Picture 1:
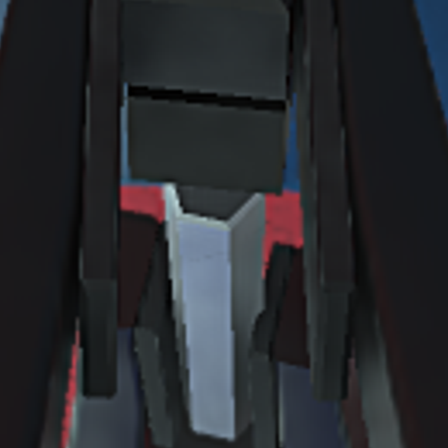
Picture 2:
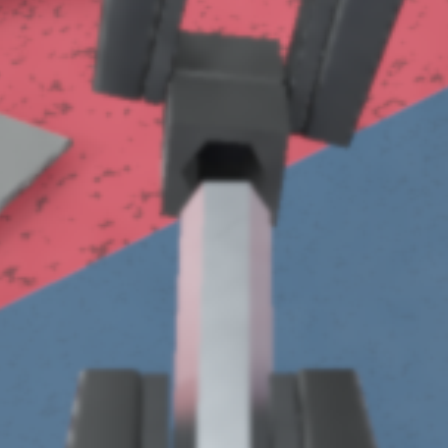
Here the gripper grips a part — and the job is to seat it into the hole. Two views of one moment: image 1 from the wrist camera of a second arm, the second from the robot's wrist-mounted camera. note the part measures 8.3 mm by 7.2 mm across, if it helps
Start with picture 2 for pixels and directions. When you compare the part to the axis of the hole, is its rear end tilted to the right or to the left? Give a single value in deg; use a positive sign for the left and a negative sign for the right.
2

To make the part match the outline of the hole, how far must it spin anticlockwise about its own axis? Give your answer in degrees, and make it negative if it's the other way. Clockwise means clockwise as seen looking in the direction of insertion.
-6

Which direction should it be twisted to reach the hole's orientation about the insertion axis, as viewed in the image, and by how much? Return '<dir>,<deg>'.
clockwise,6

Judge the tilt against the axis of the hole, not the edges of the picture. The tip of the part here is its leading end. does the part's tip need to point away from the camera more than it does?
yes

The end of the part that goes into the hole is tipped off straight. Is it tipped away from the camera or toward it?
toward
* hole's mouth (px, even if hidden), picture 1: [213, 130]
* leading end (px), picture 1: [213, 181]
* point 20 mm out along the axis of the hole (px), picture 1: [213, 266]
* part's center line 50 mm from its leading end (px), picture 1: [221, 382]
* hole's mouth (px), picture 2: [224, 175]
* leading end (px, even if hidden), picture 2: [225, 210]
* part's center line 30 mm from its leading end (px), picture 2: [223, 438]
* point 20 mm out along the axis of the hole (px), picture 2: [228, 280]
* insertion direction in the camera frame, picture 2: [0.04, -0.48, 0.88]
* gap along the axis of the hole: 7 mm
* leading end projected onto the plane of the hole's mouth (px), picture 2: [224, 175]
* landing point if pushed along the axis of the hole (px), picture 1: [213, 130]

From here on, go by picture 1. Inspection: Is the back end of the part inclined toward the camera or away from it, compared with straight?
The back end is inclined 10° away from the camera.

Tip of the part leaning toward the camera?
Yes
